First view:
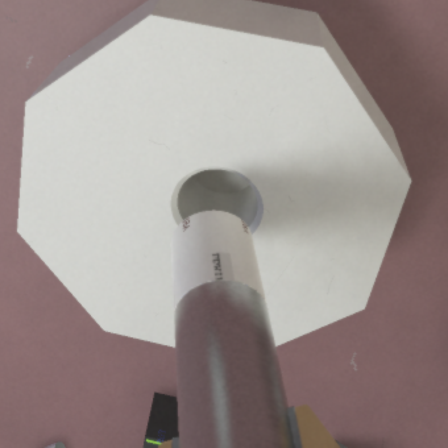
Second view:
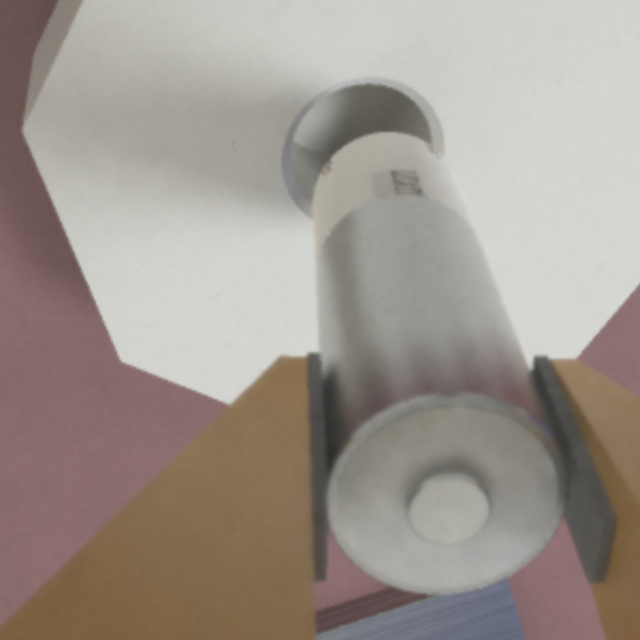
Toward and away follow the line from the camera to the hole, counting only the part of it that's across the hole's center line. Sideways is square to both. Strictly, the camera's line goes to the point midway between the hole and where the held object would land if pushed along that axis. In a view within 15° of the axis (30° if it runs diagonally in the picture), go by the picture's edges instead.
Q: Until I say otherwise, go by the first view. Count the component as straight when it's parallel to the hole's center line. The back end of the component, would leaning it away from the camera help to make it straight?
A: No
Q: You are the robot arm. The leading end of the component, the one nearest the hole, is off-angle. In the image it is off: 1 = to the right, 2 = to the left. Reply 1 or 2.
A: 2
